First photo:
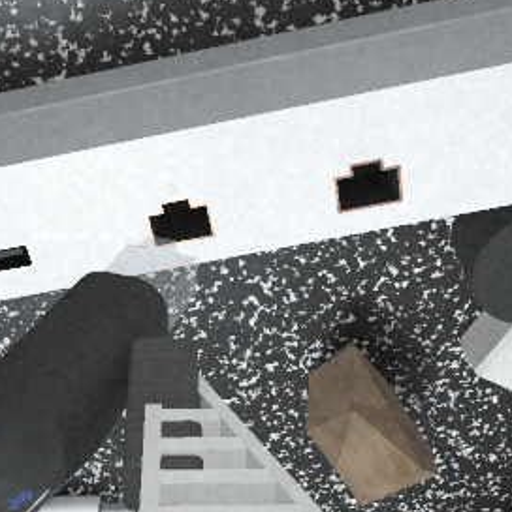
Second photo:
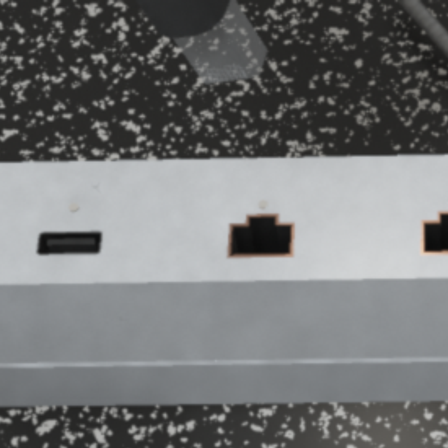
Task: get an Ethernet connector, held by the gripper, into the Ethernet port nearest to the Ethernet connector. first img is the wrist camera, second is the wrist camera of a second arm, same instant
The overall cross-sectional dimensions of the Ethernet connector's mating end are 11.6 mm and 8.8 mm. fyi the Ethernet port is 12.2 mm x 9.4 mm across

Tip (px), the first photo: (162, 268)
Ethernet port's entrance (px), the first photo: (180, 225)
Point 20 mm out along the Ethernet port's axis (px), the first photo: (181, 276)
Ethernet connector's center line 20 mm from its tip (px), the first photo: (108, 333)
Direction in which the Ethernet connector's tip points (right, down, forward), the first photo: [0.35, -0.46, 0.82]
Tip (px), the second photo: (236, 68)
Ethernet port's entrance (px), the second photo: (261, 240)
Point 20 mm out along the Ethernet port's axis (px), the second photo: (248, 180)
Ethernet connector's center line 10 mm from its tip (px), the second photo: (210, 29)
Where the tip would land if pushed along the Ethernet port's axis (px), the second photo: (261, 188)
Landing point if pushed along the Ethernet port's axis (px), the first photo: (164, 171)
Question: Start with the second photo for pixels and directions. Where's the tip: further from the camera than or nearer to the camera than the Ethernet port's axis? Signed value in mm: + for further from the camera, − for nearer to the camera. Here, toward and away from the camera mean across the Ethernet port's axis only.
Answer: 13
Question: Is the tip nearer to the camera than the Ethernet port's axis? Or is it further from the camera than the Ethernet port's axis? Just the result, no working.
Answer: Further
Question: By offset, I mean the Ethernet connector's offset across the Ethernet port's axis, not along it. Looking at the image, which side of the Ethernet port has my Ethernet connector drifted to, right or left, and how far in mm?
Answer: Right, 2 mm
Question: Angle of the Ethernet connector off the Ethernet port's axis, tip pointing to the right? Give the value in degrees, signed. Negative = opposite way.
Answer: 19
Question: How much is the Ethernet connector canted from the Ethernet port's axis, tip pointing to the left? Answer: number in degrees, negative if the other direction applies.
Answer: -19
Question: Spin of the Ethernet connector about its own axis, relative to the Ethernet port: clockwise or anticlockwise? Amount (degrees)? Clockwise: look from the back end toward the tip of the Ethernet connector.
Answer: 12 degrees clockwise
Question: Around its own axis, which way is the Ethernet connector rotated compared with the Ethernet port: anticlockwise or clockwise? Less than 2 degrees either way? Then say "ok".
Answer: Clockwise
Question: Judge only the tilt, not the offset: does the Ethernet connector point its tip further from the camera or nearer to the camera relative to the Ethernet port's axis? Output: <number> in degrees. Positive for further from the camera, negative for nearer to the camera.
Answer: -11
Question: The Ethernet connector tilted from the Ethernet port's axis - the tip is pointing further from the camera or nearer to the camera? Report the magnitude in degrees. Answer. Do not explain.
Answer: 11 degrees nearer
